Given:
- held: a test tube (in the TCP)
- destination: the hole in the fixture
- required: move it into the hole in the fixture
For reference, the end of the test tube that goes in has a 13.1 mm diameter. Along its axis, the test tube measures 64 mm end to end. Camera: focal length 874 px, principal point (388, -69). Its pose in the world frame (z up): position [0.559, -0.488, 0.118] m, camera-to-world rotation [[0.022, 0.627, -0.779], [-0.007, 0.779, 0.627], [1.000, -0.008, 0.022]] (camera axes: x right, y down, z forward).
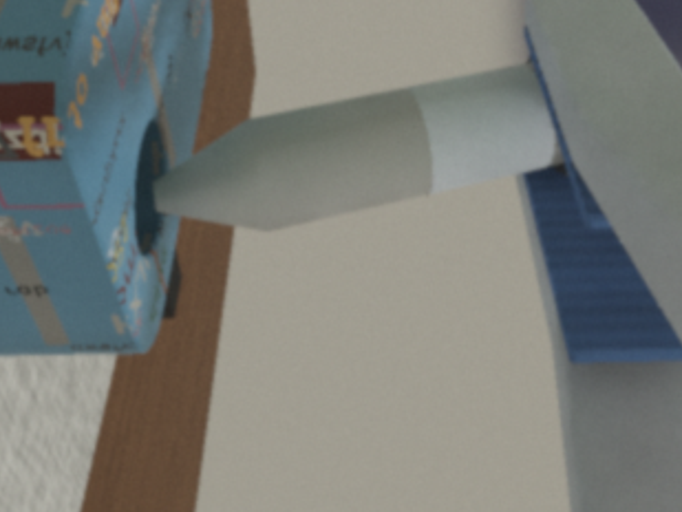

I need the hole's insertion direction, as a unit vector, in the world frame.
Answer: [0.00, 0.00, -1.00]
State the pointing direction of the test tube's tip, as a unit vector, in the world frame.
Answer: [0.27, -0.05, -0.96]
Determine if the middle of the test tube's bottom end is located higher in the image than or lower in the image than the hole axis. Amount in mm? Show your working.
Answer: Tip at (154, 196), hole at (152, 186)
Gap along the axis ≈ 0.6 mm
Pushed straight in, it lands at (149, 197)
Its miss has a component of 10.5 px toward the bottom of the picture
Scale that way ≈ 9.12 px/mm
Offset = 10.5 / 9.12 = 1.2 mm
Final answer: Lower, 1.2 mm
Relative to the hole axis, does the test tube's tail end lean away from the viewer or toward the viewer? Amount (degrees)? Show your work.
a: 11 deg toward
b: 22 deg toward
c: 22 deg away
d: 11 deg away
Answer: If it were straight, the test tube would be seen about 77° from end-on
It's seen about 88° from end-on
Its tail end leans 88 - 77 = 11° away from the viewer, so its tip points toward the viewer
Final answer: d
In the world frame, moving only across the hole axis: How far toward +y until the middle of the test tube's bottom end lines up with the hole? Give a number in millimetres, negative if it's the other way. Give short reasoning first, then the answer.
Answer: Move toward the bottom of the picture ≈ -1.1 mm, along [0.82, 0.57, 0.00]
Move away from the viewer ≈ 1.1 mm, along [-0.57, 0.82, 0.00]
y: -1.1 × 0.57 + 1.1 × 0.82 = 0.3 mm
Final answer: 0.3
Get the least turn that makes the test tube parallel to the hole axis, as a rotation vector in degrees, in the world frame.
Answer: [3, 16, 0]
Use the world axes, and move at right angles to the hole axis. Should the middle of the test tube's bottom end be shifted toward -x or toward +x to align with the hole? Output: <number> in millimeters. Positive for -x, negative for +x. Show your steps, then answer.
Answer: Move toward the bottom of the picture ≈ -1.1 mm, along [0.82, 0.57, 0.00]
Move away from the viewer ≈ 1.1 mm, along [-0.57, 0.82, 0.00]
x: -1.1 × 0.82 + 1.1 × -0.57 = -1.5 mm
Final answer: 1.5
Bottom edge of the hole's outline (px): (148, 256)
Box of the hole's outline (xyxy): [135, 119, 167, 255]
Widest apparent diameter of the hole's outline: 136 px
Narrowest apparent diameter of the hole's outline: 31 px
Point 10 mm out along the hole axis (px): (239, 185)
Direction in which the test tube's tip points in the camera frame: [-0.95, 0.14, -0.26]
